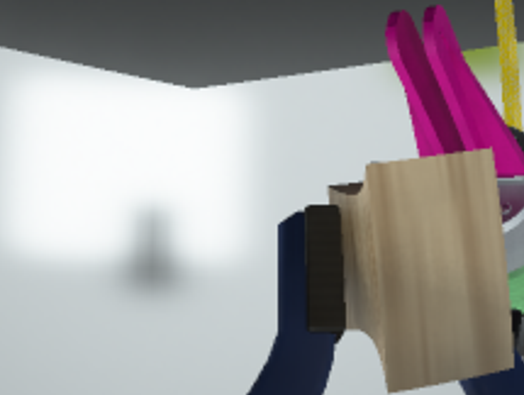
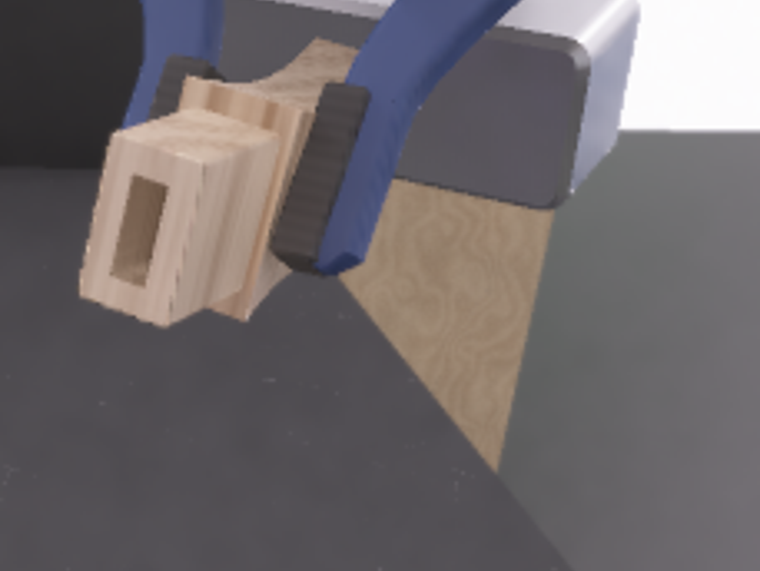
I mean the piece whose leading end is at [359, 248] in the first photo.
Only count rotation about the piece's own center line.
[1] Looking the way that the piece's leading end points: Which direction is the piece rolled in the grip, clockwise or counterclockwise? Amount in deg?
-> counterclockwise, 6°
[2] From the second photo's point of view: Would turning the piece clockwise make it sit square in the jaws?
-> no
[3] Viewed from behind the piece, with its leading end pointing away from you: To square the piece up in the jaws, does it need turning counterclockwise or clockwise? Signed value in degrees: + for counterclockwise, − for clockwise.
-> -6
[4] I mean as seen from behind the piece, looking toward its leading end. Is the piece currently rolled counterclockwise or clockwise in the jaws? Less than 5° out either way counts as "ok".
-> counterclockwise
